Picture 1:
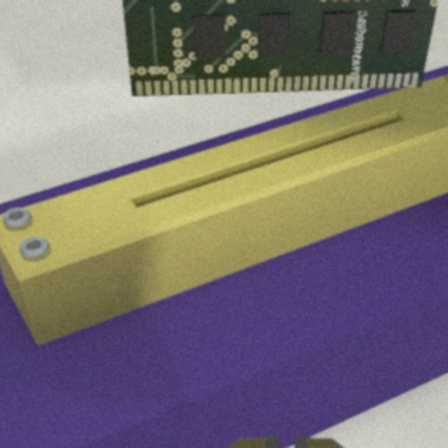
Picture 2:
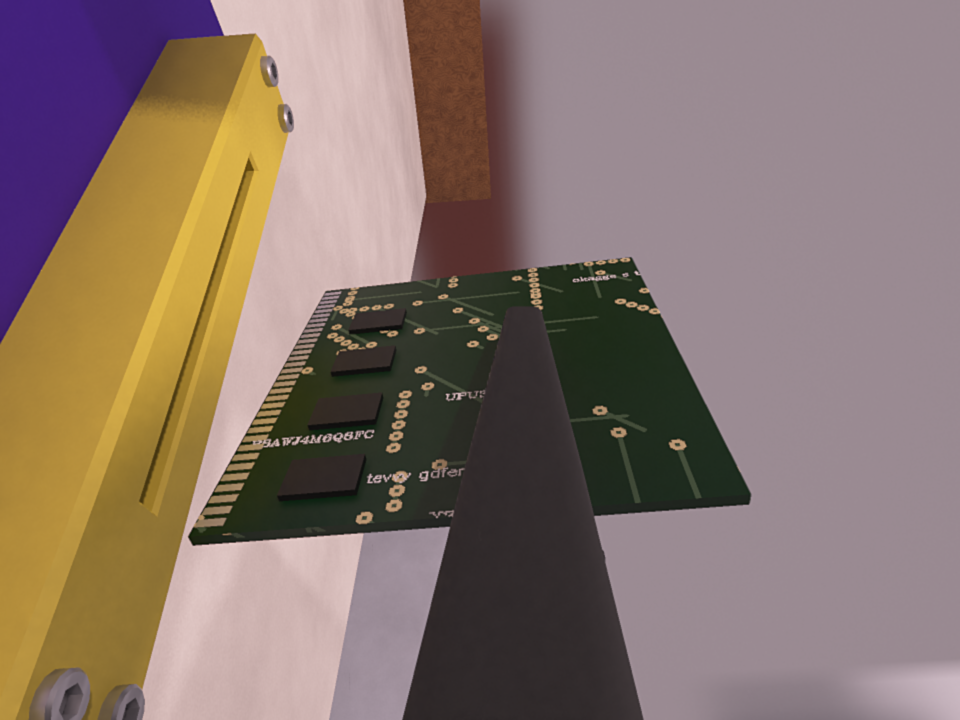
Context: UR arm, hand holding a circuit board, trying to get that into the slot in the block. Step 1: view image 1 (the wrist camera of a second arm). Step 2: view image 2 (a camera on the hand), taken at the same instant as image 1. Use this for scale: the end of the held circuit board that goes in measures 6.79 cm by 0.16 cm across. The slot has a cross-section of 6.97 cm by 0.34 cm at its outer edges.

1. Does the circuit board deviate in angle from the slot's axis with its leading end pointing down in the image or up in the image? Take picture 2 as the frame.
down
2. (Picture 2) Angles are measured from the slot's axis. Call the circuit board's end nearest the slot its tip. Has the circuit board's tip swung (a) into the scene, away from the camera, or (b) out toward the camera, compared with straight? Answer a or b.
a
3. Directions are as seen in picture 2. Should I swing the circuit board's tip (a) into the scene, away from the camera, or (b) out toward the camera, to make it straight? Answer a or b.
b
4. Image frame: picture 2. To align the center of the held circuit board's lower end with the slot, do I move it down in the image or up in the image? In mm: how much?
up, 14.5 mm
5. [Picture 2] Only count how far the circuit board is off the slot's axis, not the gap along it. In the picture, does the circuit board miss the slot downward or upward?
It misses downward in the picture.
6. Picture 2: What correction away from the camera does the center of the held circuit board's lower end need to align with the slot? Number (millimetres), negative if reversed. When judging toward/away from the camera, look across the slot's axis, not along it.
-4.6
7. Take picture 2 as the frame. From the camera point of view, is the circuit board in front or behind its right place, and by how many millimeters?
Behind, 4.6 mm
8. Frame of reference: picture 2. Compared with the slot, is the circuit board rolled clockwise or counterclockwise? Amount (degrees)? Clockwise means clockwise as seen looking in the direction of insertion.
clockwise, 22°
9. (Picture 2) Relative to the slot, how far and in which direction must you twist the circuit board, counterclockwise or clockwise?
Twist it 22° counterclockwise.
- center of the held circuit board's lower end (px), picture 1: (279, 90)
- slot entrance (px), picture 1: (275, 155)
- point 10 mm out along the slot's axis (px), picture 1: (275, 116)
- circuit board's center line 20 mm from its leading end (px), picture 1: (283, 10)
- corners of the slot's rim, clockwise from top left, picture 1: (130, 197), (397, 110), (405, 117), (136, 205)
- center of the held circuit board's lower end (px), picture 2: (276, 382)
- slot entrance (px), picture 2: (213, 297)
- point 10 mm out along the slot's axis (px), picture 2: (275, 293)
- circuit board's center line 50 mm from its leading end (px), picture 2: (576, 353)
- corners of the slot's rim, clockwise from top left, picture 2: (250, 155), (257, 170), (156, 510), (142, 500)
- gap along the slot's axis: 7.3 mm
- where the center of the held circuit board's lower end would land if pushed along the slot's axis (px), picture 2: (233, 385)
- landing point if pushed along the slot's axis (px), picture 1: (279, 118)
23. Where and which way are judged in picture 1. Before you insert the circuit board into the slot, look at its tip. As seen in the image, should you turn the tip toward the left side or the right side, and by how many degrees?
The right side, 2 degrees
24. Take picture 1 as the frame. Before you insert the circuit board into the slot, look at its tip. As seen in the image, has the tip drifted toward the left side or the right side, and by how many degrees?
The left side, 2 degrees
